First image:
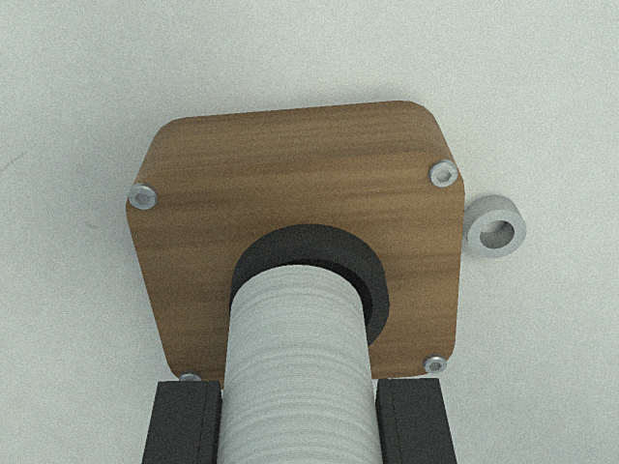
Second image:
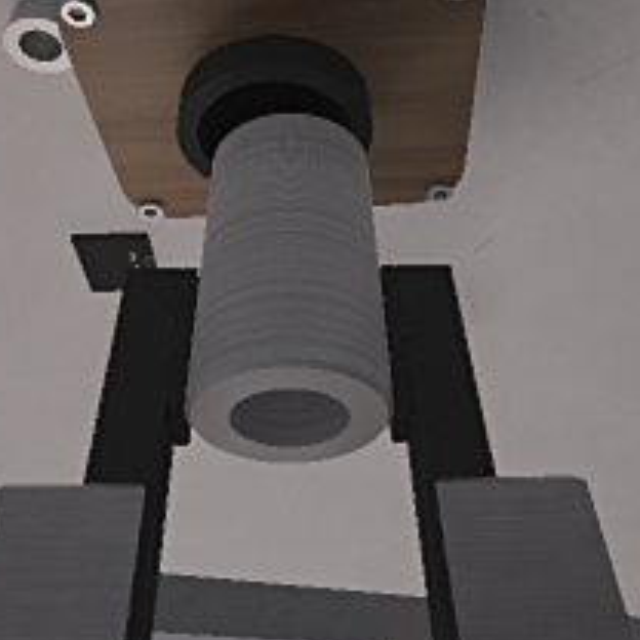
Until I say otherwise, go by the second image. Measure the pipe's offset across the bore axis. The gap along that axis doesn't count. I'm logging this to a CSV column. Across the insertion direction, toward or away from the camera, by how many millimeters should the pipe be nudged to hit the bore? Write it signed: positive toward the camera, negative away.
3.6

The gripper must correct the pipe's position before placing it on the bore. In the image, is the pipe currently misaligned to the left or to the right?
To the right

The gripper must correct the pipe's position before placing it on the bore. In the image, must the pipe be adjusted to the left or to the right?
To the left

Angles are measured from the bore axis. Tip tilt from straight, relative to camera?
4.7° away from the camera.

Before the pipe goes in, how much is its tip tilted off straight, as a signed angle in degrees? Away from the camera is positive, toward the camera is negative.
+4.7°
